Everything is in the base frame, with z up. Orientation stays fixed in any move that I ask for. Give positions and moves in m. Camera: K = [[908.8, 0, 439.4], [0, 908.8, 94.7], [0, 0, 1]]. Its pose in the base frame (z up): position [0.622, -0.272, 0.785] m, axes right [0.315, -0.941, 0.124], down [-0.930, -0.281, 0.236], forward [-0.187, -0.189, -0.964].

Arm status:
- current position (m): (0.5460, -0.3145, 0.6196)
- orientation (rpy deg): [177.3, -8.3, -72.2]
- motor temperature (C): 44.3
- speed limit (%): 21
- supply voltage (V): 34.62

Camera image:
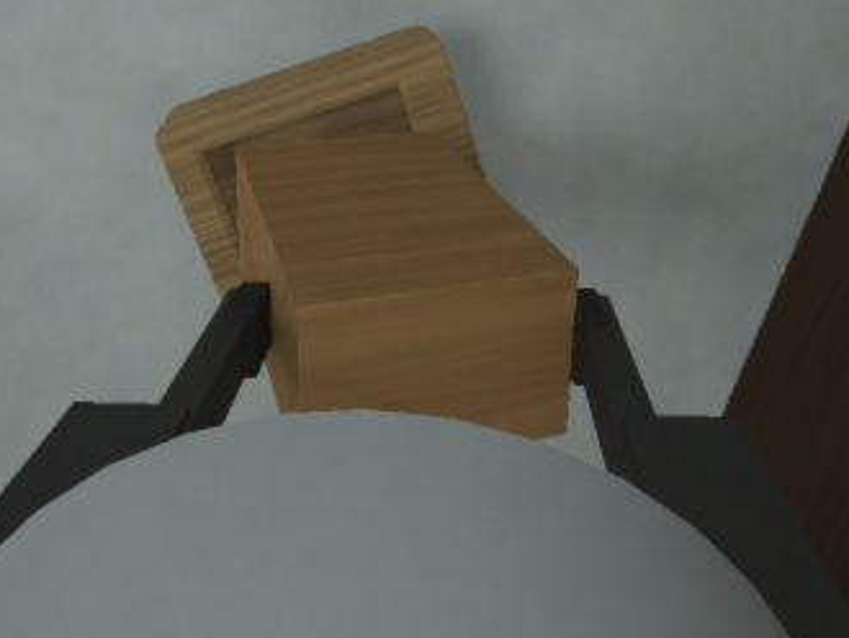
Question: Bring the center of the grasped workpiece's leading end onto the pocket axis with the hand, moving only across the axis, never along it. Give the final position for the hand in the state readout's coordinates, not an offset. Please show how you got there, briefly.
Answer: Now at (0.5460, -0.3145, 0.6196)
Move by (0.0011, 0.0037, 0.0000)
x: 0.5460 + 0.0011 = 0.5471
y: -0.3145 + 0.0037 = -0.3108
z: 0.6196 + 0.0000 = 0.6196
Answer: (0.5471, -0.3108, 0.6196)
